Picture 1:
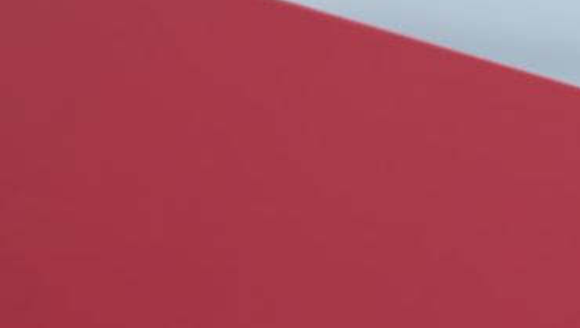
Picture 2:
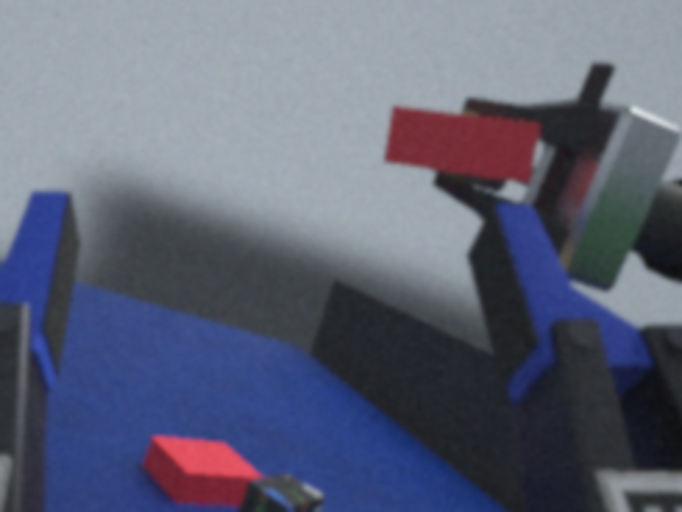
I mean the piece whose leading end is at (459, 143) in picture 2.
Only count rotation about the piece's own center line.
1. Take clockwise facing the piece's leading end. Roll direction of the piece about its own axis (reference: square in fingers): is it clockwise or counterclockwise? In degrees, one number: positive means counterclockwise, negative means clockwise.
12
